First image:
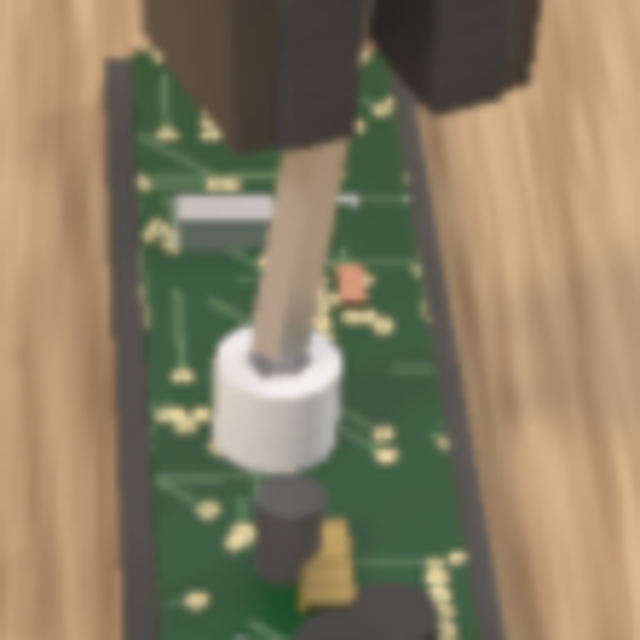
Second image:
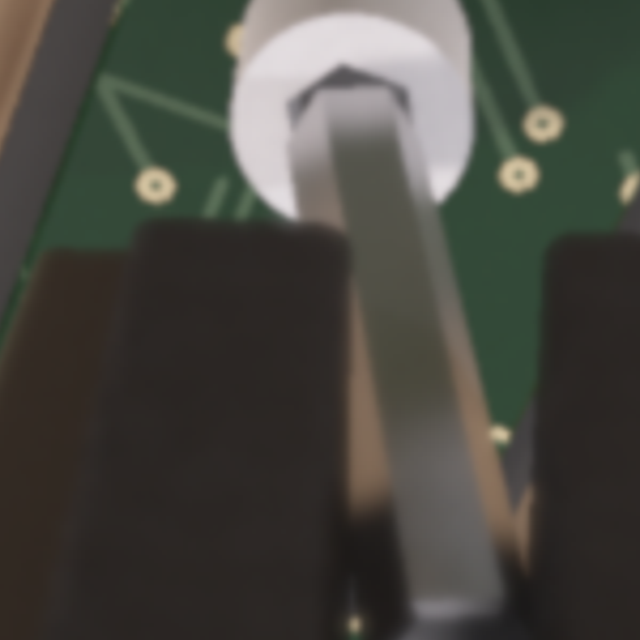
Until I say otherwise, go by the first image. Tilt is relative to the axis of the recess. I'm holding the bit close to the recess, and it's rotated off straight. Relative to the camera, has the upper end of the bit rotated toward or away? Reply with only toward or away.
away
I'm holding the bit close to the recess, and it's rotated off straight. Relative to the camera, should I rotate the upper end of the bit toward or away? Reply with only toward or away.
toward
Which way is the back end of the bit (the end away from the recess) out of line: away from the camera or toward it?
Away from the camera
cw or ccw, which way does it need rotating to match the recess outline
cw
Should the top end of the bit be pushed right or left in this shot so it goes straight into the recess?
Left.
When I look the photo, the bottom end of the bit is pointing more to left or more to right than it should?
left
